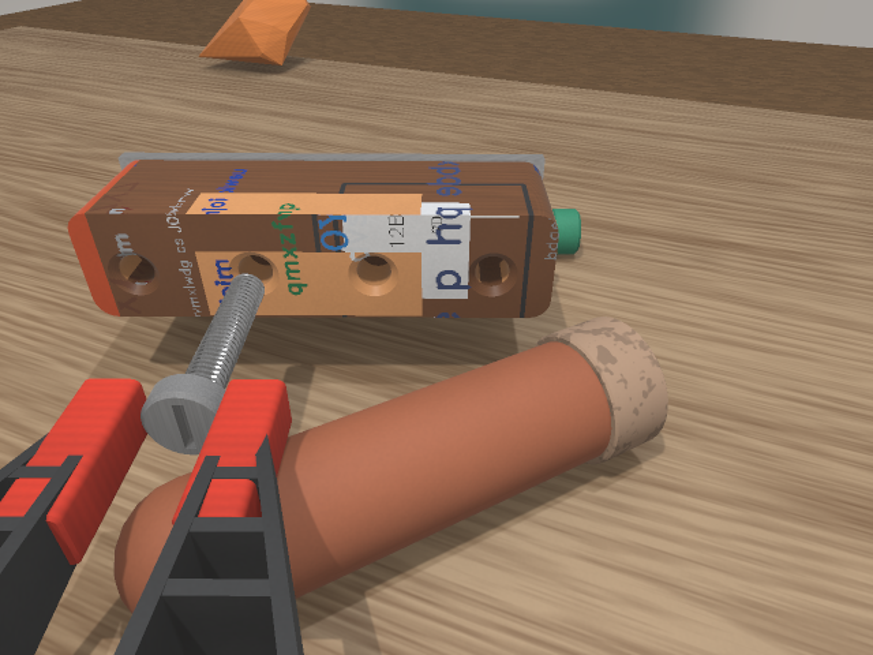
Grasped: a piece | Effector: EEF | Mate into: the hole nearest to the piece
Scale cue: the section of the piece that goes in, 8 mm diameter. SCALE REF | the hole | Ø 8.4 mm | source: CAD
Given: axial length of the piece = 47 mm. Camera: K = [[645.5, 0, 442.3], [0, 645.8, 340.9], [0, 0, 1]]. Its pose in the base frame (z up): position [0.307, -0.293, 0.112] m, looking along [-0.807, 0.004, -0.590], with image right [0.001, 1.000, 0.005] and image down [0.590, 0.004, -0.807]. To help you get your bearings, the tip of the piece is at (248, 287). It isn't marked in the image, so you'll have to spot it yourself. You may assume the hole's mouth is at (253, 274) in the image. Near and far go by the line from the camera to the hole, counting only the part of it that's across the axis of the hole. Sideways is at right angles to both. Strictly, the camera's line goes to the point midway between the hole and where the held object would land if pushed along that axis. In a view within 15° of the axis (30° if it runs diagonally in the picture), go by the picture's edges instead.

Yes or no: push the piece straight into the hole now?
Yes. It's lined up and straight, so guide it straight in.
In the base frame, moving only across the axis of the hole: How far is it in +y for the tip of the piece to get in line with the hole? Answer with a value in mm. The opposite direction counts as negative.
-0.2
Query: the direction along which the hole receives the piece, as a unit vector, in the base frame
[-1.00, 0.00, 0.00]
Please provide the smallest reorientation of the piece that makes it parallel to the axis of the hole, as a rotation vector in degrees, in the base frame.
[0, 0, 0]
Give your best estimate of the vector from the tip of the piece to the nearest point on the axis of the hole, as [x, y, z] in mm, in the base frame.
[0.0, -0.2, 0.0]
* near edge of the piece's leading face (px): (254, 275)
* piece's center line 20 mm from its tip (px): (225, 337)
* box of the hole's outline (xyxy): [236, 259, 271, 289]
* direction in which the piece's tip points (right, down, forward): [0.00, -0.59, 0.81]
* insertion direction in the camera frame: [0.00, -0.59, 0.81]
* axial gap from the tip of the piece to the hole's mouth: 6.1 mm
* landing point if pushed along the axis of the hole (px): (254, 274)
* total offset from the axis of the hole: 0.2 mm
